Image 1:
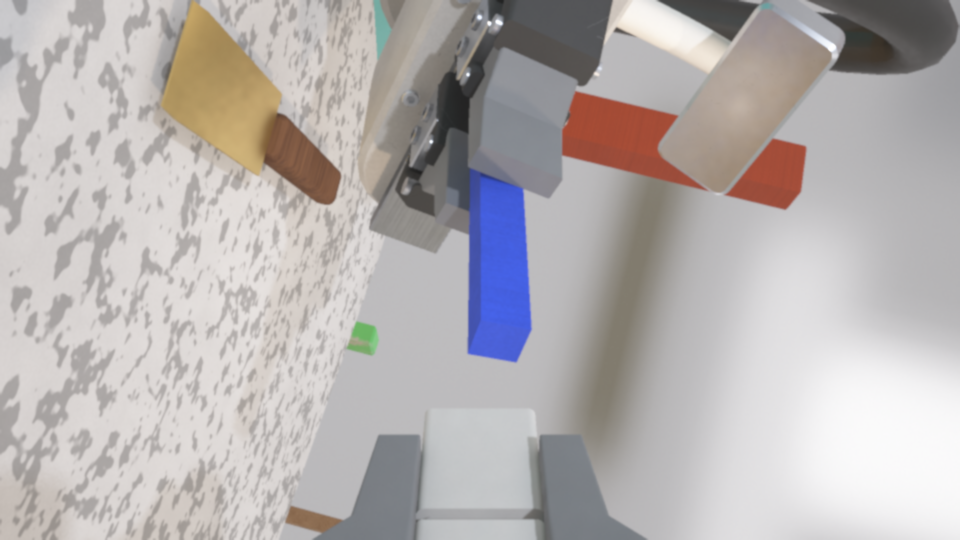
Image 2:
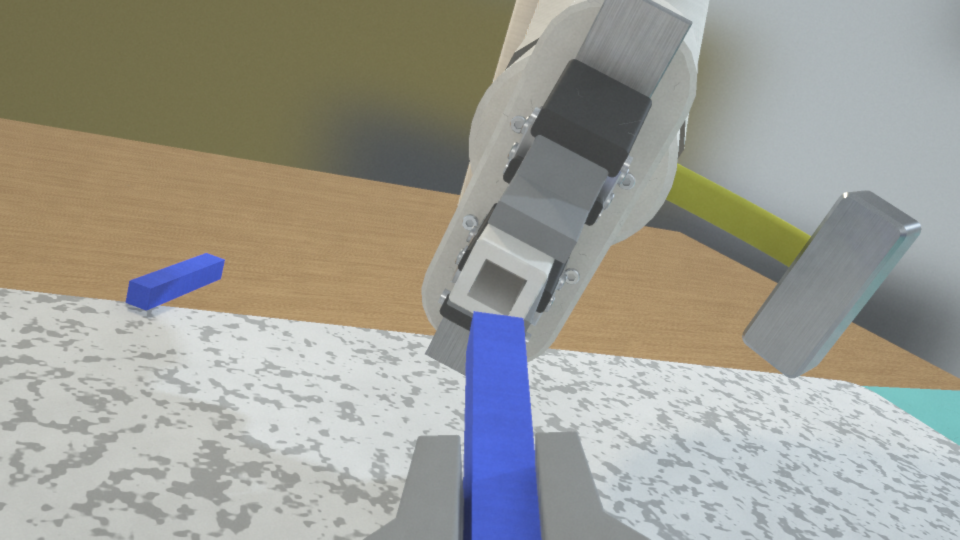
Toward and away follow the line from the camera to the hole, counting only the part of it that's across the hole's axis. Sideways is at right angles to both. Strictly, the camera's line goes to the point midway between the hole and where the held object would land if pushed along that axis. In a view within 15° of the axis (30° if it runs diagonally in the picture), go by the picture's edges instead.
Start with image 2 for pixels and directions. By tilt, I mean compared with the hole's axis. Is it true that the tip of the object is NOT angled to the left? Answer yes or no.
no

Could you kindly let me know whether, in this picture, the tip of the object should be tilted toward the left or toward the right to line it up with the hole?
The tip should be tilted toward the right.

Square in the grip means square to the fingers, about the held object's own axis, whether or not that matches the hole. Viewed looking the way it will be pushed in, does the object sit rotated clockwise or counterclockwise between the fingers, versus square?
clockwise

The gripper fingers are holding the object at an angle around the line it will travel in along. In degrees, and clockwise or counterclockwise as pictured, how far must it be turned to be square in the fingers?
11 degrees, counterclockwise

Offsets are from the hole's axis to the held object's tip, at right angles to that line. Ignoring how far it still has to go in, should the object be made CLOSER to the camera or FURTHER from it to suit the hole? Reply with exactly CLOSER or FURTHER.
FURTHER

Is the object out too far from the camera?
No

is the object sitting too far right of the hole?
yes

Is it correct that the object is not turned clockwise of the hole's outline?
Yes

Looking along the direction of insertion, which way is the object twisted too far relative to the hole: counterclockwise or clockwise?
counterclockwise

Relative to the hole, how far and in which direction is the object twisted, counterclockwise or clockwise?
It's twisted 15° counterclockwise.
